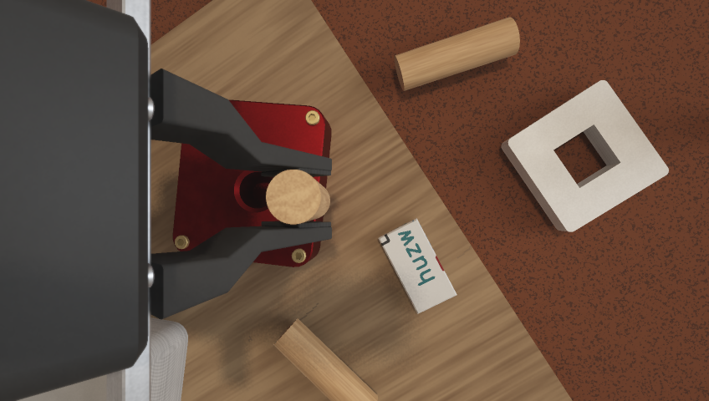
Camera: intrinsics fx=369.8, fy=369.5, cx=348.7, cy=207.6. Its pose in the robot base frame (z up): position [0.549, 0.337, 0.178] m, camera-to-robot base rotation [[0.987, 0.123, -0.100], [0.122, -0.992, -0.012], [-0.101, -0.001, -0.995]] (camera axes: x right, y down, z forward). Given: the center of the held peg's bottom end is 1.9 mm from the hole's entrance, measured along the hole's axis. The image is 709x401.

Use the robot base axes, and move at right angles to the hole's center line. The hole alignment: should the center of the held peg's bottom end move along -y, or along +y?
+y

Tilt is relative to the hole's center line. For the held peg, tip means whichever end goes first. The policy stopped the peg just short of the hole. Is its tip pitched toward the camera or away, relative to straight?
Its tip is pitched away from the camera.

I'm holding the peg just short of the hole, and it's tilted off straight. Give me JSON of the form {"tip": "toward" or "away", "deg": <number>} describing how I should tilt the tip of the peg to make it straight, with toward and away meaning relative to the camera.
{"tip": "toward", "deg": 6}

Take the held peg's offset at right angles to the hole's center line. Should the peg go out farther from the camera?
Yes

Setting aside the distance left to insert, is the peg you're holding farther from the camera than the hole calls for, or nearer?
Nearer

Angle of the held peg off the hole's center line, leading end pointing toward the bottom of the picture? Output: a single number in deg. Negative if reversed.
1

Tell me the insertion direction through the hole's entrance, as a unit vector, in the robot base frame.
[0.00, 0.00, -1.00]

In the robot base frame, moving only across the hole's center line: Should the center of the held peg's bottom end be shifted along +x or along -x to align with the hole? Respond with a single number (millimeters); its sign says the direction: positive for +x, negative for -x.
-25.8

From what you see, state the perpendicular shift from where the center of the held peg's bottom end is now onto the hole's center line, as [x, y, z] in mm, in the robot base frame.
[-25.8, 1.7, 0.0]

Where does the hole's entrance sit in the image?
(255, 190)

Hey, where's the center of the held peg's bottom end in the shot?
(311, 200)

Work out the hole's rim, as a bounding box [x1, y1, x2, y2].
[237, 171, 273, 208]

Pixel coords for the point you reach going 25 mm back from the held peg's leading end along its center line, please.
(304, 199)

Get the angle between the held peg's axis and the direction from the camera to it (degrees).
6

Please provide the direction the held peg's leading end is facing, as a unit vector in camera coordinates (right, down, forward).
[0.00, 0.00, 1.00]

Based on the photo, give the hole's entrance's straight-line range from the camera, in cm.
16.8 cm

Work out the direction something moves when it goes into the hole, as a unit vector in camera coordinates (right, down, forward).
[0.10, 0.00, 0.99]

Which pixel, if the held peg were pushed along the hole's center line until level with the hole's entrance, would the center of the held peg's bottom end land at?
(312, 200)

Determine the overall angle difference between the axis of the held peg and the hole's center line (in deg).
6
